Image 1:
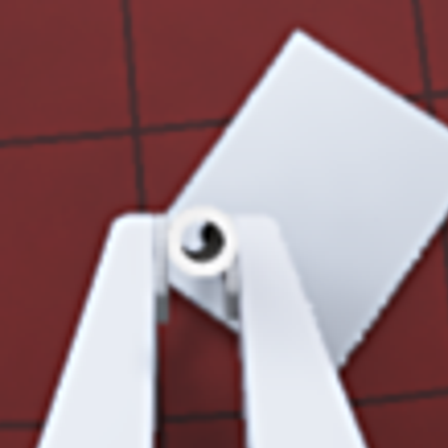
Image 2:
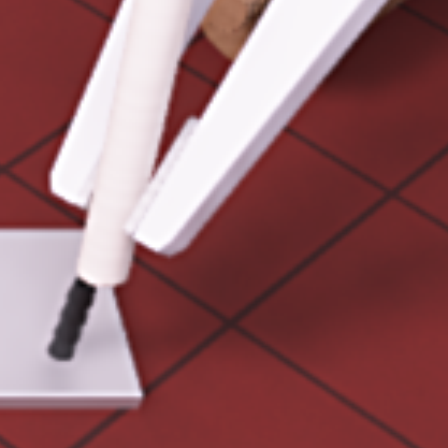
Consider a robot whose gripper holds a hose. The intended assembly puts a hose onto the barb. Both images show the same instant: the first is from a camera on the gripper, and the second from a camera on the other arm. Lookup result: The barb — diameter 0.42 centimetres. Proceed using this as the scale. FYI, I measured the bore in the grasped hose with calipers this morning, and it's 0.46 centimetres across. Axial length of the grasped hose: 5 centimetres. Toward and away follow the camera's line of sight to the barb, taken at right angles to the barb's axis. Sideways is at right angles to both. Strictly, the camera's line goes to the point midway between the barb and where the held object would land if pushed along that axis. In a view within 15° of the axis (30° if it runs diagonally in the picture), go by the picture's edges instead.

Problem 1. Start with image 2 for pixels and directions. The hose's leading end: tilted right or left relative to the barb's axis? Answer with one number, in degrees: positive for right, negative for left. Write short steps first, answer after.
Leading end at (102, 272)
30 mm back along its center line: (145, 77)
If it were straight, that would be at (168, 96)
The difference has a component of 28.1 px left
At about 7.87 px/mm, that's 28.1 / 7.87 = 3.6 mm
Its tail end leans asin(3.6 / 30) = 7° that way, so its leading end points right
=> 7
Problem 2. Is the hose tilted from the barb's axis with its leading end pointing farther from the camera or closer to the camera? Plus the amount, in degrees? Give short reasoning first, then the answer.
Leading end at (102, 272)
30 mm back along its center line: (145, 77)
If it were straight, that would be at (168, 96)
The difference has a component of 13.5 px farther from the camera
At about 4.8 px/mm, that's 13.5 / 4.8 = 2.8 mm
Its tail end leans asin(2.8 / 30) = 5° that way, so its leading end points closer to the camera
=> 5° closer
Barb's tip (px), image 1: (210, 234)
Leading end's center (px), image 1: (193, 234)
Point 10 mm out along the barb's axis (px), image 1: (201, 234)
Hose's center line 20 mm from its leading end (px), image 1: (196, 236)
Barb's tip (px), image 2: (86, 282)
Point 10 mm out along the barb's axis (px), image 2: (105, 228)
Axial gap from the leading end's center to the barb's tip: 3.4 mm
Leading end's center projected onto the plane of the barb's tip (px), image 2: (95, 290)
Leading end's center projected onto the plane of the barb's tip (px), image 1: (196, 234)
